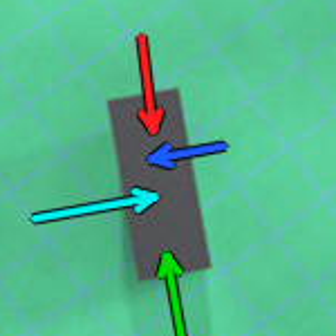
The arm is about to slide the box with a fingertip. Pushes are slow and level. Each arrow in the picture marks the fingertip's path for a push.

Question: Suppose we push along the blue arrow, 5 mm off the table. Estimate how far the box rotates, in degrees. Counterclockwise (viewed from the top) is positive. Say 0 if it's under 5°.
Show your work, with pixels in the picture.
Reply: The push goes from [223, 146] to [151, 159].
In the picture, it goes mostly left.
The center of mass is at [160, 191]. Projected to the push's height, it's at [161, 197].
The push's line passes above the center of mass.
Pushing left, above the center of mass, turns it counterclockwise.
Answer: 32
